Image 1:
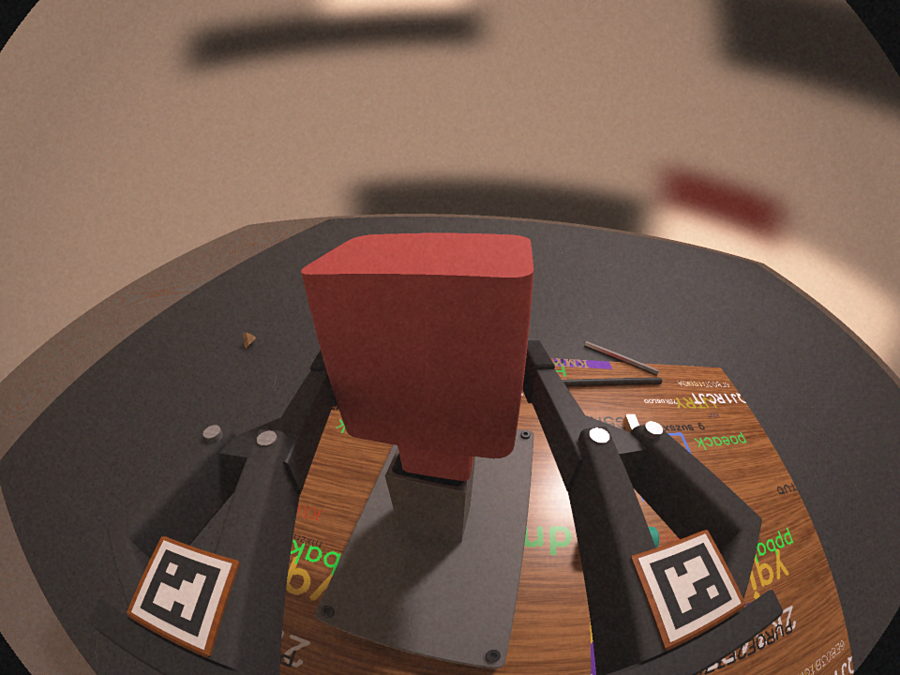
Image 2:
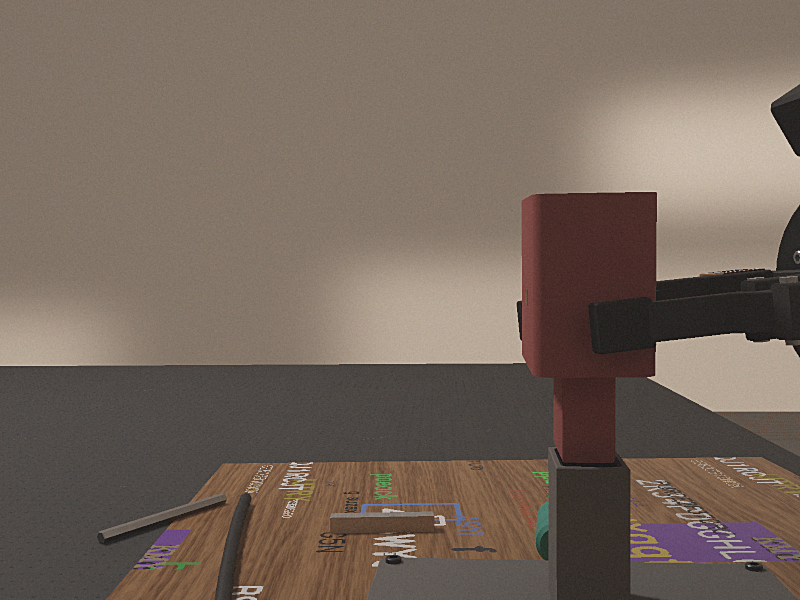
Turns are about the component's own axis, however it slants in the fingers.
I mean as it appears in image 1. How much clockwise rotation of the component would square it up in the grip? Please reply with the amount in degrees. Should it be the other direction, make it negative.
-14
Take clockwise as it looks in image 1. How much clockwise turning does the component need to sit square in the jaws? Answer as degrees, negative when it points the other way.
-14
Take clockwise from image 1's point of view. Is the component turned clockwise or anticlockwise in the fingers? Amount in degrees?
Clockwise, 14°
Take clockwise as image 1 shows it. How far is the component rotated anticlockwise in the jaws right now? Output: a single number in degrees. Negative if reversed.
-14
